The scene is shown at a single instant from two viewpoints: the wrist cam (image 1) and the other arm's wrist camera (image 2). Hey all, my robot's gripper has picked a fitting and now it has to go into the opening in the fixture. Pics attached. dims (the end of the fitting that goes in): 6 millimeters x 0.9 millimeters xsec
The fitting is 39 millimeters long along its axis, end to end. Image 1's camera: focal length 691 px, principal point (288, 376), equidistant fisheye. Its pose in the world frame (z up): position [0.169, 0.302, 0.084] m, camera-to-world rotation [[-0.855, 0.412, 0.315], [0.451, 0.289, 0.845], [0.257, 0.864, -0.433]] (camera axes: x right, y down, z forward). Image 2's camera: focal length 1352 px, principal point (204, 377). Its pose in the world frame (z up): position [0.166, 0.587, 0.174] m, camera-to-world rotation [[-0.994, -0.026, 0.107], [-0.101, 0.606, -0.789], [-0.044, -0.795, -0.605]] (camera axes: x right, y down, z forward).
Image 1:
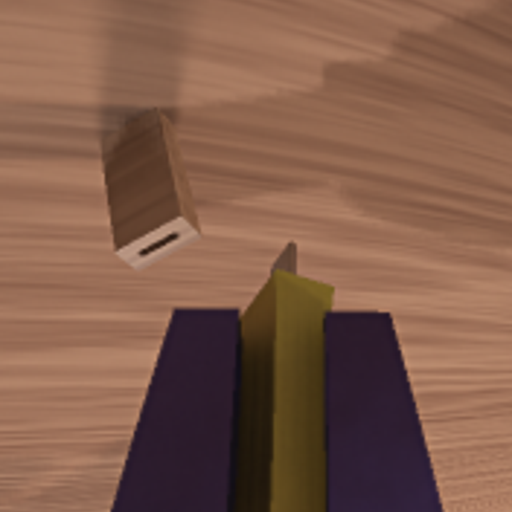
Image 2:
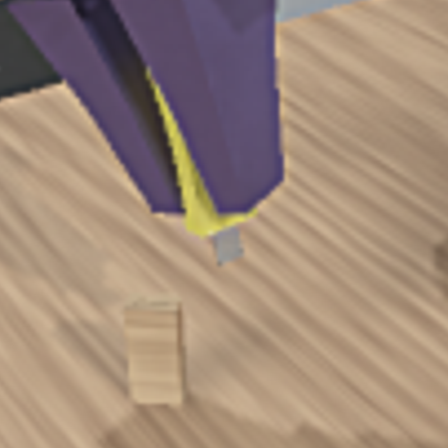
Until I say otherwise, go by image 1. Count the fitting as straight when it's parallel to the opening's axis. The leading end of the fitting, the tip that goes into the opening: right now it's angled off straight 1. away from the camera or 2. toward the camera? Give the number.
1
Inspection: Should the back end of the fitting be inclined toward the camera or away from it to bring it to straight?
The back end should be inclined 5° away from the camera.
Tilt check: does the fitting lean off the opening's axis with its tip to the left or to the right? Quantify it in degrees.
right, 15°
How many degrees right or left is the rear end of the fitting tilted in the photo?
15° left.
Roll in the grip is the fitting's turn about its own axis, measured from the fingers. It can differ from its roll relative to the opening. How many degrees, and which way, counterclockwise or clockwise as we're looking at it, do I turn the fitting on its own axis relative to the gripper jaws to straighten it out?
24 degrees counterclockwise
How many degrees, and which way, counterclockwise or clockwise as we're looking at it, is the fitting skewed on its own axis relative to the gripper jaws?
24 degrees clockwise
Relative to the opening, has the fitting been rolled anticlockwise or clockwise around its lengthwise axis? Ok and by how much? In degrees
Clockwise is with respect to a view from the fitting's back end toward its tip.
anticlockwise, 41°
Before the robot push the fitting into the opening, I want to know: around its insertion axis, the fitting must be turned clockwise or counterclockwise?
Clockwise
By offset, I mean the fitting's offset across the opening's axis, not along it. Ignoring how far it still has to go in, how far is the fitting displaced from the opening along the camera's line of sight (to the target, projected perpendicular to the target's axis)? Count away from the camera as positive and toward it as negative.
-5.4 mm
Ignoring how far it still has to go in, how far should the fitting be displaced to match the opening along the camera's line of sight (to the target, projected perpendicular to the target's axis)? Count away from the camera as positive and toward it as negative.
+5.4 mm
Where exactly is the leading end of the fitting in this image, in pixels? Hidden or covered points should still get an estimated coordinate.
(283, 255)
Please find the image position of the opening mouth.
(158, 244)
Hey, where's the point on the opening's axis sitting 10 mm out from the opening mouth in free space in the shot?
(170, 302)
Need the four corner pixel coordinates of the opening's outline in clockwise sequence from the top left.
(136, 252), (175, 231), (181, 236), (142, 257)
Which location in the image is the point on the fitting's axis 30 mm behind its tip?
(278, 486)
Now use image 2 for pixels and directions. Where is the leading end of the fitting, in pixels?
(231, 259)
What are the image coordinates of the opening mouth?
(152, 302)
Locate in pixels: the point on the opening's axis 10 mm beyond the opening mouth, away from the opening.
(149, 260)
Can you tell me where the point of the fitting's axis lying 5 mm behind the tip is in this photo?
(225, 236)
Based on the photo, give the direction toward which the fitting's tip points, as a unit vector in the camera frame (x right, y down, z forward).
[0.23, 0.88, 0.42]
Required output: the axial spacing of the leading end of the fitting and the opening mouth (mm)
11.2 mm
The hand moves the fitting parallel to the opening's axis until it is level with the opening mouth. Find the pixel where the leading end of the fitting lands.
(232, 307)
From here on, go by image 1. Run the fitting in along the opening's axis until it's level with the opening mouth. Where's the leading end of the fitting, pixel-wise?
(262, 190)
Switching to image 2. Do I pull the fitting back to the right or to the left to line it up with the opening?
left
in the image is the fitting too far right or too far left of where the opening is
too far right
